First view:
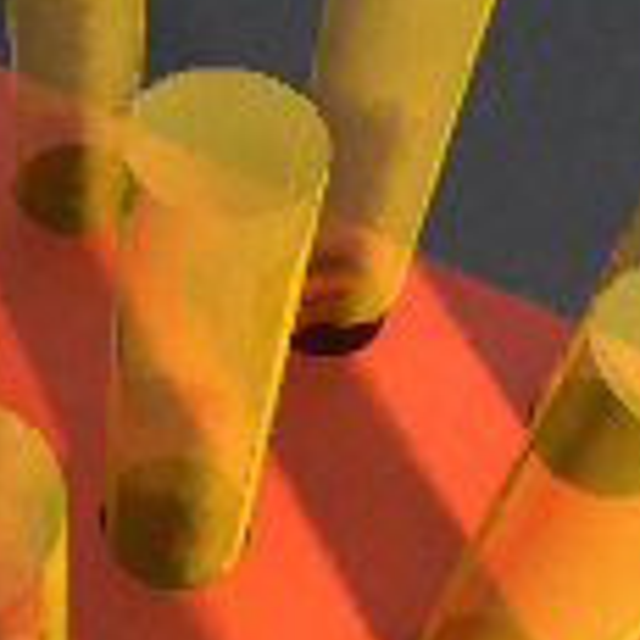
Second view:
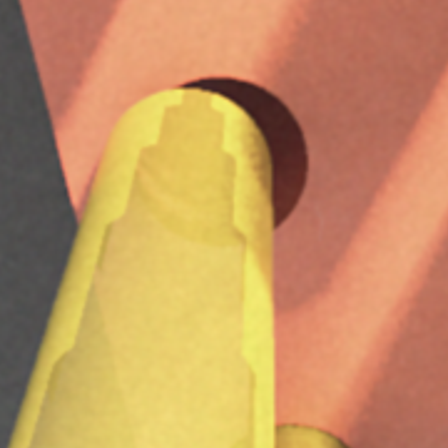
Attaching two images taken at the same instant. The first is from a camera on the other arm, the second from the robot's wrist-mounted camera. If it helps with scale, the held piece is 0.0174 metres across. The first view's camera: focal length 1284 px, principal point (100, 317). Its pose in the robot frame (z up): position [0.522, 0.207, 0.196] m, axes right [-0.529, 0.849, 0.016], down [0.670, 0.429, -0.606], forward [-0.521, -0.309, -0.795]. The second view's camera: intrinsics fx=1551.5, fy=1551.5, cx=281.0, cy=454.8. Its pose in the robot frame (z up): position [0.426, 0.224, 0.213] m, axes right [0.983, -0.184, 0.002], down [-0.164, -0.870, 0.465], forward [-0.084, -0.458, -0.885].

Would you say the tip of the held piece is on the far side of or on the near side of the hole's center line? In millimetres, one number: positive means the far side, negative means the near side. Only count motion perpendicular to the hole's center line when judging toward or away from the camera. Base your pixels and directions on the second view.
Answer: 1

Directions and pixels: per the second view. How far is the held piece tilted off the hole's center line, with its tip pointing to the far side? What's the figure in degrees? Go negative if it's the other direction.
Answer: 0

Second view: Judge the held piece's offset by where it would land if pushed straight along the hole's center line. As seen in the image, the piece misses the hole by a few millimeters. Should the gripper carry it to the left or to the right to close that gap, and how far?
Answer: To the right, 3 mm

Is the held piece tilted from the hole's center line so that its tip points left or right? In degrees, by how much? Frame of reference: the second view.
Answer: 0 deg
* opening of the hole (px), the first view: (319, 303)
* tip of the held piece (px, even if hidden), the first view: (336, 279)
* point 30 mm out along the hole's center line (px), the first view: (357, 150)
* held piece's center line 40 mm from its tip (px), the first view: (392, 60)
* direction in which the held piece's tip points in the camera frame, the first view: [-0.01, 0.60, 0.80]
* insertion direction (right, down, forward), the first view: [-0.02, 0.61, 0.80]
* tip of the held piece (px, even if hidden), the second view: (187, 170)
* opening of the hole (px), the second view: (220, 163)
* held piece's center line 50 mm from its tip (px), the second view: (156, 373)
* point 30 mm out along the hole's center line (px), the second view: (209, 266)
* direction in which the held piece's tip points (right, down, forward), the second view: [-0.01, -0.46, 0.89]
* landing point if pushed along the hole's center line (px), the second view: (188, 164)
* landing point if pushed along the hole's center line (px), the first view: (333, 289)
